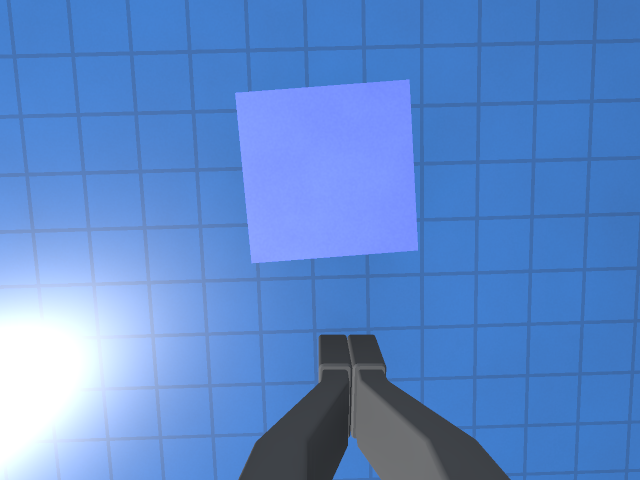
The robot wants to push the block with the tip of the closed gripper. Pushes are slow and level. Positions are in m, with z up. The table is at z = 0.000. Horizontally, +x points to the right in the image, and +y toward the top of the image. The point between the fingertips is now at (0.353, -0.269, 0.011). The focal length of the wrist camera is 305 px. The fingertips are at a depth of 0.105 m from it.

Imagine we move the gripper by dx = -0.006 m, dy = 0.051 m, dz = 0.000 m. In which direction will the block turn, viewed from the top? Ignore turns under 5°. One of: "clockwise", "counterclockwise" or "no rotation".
no rotation

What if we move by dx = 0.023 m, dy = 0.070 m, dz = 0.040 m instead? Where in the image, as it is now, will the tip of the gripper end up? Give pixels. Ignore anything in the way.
(484, 122)
